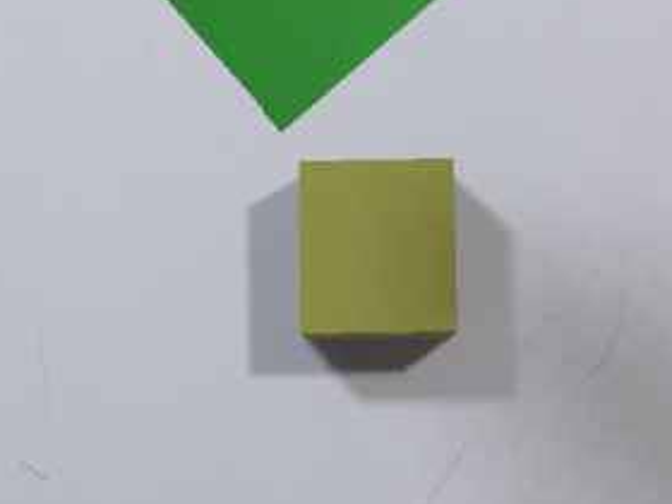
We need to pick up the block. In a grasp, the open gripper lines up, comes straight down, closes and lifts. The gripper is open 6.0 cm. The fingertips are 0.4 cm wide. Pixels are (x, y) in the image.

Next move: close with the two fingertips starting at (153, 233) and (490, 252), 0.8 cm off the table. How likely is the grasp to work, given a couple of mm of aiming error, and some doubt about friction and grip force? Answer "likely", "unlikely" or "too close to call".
likely
